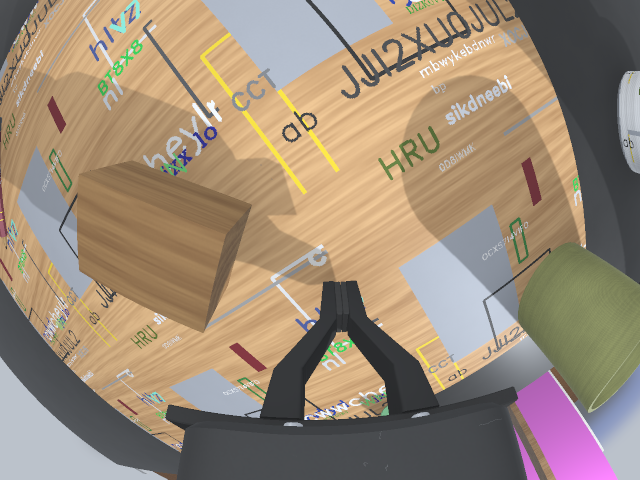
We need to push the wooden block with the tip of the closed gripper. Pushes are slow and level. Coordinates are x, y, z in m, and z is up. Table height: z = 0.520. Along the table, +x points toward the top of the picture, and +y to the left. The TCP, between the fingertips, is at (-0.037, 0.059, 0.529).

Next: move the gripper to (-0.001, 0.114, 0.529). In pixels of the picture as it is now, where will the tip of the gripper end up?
(212, 219)

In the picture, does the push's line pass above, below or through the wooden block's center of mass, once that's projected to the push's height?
Above it

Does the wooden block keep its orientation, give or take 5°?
No.

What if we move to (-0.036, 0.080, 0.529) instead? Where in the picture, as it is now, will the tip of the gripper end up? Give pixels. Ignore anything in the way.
(294, 289)

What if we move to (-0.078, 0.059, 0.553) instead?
(339, 386)
